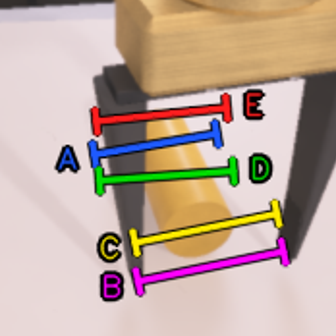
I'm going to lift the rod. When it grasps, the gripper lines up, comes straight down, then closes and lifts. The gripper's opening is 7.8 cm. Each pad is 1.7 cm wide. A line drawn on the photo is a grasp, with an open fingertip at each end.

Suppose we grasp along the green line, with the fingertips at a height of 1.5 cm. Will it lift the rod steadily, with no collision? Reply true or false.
true
